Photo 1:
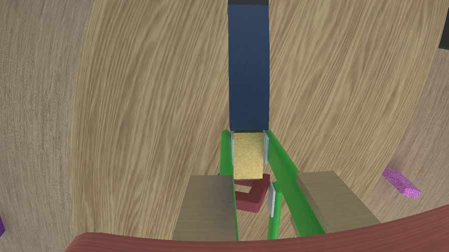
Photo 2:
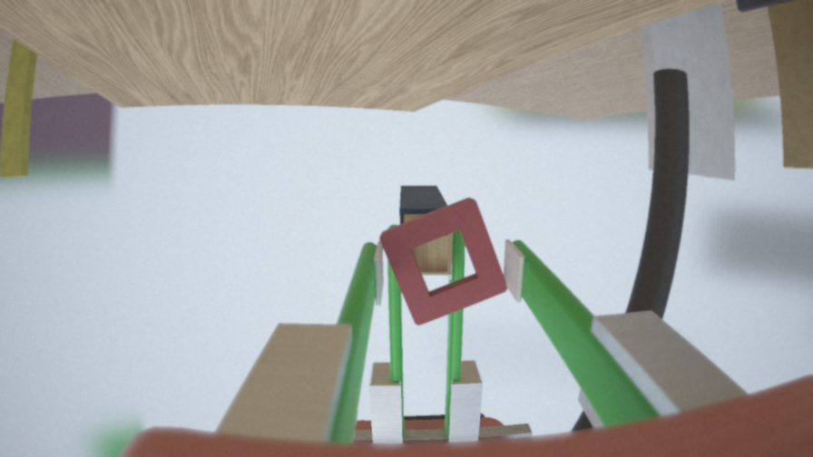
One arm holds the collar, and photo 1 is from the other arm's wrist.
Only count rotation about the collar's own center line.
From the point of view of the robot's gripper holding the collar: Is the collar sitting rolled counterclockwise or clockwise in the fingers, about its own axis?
Counterclockwise

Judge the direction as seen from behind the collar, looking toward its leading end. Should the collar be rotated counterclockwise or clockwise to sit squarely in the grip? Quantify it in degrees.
Clockwise, 21°

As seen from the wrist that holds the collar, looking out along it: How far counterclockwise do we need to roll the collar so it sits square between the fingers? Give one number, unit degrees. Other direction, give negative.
-21

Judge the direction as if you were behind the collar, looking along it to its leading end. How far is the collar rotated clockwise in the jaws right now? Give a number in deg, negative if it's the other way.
-21

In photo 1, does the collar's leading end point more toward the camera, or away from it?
Toward

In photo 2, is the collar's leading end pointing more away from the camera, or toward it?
Away
